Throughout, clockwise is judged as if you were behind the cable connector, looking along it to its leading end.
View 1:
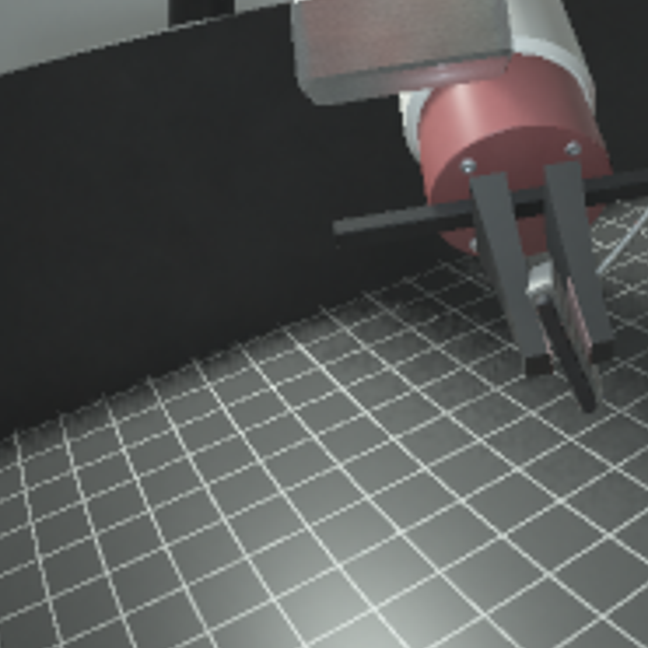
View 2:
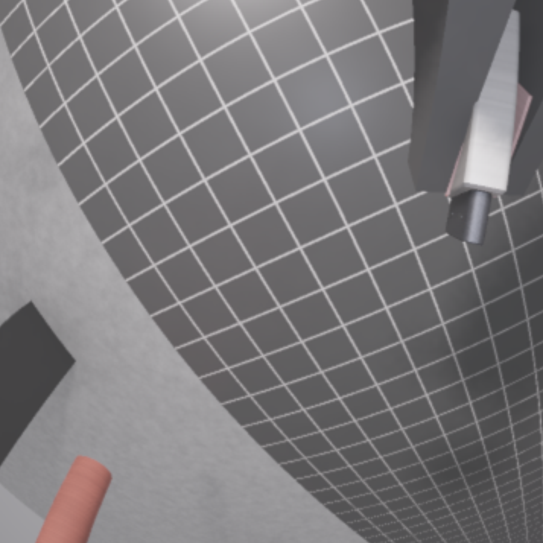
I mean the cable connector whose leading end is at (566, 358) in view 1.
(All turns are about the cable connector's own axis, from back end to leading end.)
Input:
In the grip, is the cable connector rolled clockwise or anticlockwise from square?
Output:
clockwise
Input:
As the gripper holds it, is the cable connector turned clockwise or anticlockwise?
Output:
clockwise
